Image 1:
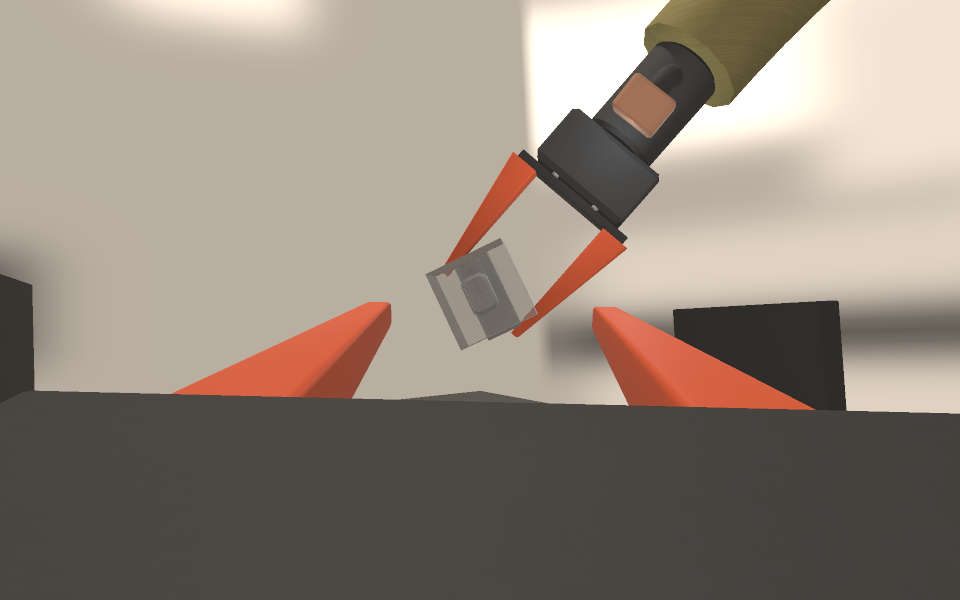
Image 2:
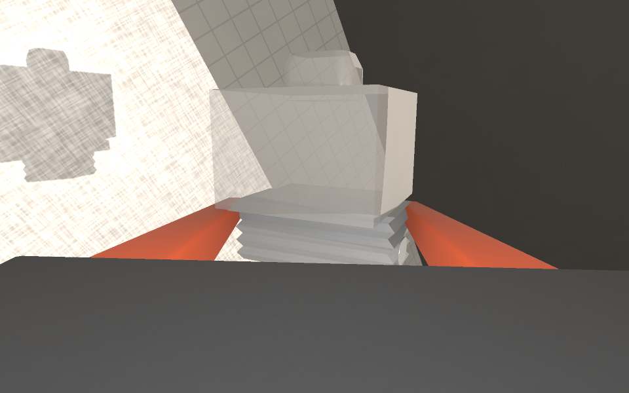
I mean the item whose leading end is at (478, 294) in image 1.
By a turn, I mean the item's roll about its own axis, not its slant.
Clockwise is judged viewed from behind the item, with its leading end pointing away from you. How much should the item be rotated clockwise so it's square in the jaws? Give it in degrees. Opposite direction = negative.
23

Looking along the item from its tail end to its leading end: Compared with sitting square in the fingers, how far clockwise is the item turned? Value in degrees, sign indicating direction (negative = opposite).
-23

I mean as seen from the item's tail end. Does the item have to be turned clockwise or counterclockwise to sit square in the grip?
Clockwise
